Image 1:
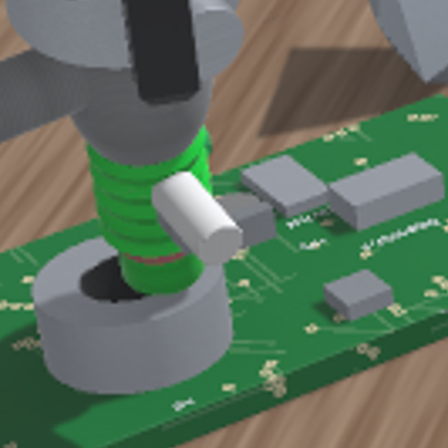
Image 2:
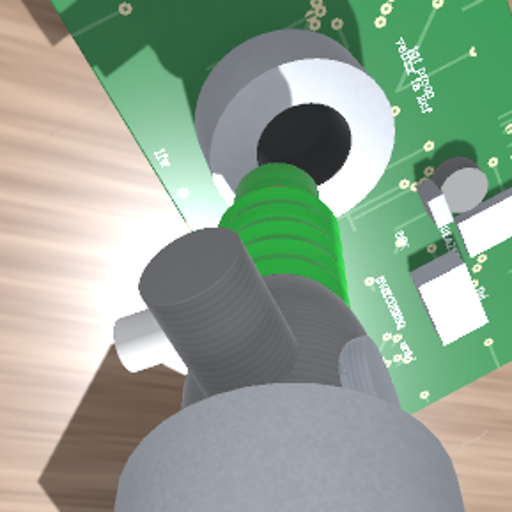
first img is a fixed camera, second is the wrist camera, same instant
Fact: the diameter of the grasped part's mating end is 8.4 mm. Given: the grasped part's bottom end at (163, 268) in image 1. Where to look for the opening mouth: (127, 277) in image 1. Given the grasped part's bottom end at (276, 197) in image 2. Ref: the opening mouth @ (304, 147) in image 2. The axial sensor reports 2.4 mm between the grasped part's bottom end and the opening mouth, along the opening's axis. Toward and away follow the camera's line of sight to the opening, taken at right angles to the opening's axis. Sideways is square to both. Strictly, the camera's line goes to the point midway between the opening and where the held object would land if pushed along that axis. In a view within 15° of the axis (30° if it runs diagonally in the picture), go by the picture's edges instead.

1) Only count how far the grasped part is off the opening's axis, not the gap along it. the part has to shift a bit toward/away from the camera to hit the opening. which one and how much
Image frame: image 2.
toward, 1.9 mm
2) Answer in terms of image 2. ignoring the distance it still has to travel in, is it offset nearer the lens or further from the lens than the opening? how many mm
further from the lens, 1.9 mm
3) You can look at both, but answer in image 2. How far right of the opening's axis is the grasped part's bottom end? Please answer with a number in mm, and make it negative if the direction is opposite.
-4.8
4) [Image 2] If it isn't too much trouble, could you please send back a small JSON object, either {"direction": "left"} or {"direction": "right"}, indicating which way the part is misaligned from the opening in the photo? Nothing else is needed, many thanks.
{"direction": "left"}
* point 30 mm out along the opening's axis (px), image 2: (424, 340)
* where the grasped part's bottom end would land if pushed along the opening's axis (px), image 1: (167, 288)
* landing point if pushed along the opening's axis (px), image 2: (270, 185)
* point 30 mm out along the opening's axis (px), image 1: (80, 15)
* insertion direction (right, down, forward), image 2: [-0.27, -0.45, 0.85]
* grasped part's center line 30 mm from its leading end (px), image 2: (285, 433)
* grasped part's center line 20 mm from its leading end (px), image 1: (142, 120)
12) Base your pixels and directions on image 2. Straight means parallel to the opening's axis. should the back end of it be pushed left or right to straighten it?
right
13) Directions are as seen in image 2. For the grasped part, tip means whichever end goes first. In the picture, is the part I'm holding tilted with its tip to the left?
No
